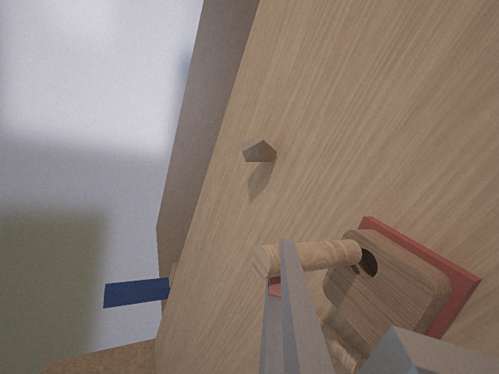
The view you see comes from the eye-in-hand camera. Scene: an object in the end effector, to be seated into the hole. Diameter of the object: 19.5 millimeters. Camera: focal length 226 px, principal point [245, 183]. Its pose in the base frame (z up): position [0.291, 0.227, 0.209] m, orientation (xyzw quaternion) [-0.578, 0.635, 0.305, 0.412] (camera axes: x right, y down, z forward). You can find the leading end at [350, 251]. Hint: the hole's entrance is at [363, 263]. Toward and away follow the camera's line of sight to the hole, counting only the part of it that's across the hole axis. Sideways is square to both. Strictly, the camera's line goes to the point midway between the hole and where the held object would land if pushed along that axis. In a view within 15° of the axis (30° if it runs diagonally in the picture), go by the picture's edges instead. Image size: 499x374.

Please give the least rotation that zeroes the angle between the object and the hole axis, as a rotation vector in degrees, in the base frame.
[-1, 1, 0]
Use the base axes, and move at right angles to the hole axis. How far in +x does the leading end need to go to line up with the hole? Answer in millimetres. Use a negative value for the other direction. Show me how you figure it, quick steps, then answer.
Move down in the image ≈ 9.6 mm, along [-0.98, -0.22, 0.00]
Move away from the camera ≈ -4.1 mm, along [-0.22, 0.98, 0.00]
x: 9.6 × -0.98 + -4.1 × -0.22 = -8.5 mm
Answer: -8.5
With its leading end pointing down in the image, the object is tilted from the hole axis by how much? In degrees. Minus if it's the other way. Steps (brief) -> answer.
Leading end at [350, 251]
50 mm back along its center line: [304, 256]
If it were straight, that would be at [303, 255]
The difference has a component of 1.3 px down in the image
At about 1.52 px/mm, that's 1.3 / 1.52 = 0.9 mm
Its back end leans asin(0.9 / 50) = 1° that way, so its leading end points up in the image
Answer: -1
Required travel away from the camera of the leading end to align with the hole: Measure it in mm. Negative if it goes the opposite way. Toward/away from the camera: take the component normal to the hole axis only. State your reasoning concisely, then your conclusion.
Leading end at [350, 251], hole at [363, 263]
Gap along the axis ≈ 5.7 mm
Pushed straight in, it lands at [355, 251]
Its miss has a component of 4.6 px away from the camera
Scale that way ≈ 1.1 px/mm
Offset = 4.6 / 1.1 = 4.2 mm
Answer: -4.2
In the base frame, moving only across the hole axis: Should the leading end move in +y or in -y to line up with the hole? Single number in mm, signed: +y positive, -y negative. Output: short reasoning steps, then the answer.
Move down in the image ≈ 9.6 mm, along [-0.98, -0.22, 0.00]
Move away from the camera ≈ -4.1 mm, along [-0.22, 0.98, 0.00]
y: 9.6 × -0.22 + -4.1 × 0.98 = -6.1 mm
Answer: -6.1
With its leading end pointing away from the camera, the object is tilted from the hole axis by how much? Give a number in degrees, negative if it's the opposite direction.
1
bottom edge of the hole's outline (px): [367, 279]
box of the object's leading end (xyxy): [340, 239, 361, 264]
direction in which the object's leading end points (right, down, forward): [0.87, 0.08, 0.49]
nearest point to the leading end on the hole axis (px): [358, 264]
